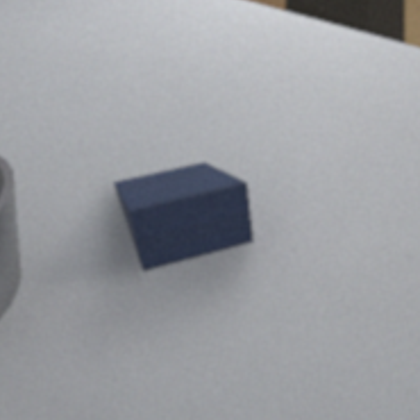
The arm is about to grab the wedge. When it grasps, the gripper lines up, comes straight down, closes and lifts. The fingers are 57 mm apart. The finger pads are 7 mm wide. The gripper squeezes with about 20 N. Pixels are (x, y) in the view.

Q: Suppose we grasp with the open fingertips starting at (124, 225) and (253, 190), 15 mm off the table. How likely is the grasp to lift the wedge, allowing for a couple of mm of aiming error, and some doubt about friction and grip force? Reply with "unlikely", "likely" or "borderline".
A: likely
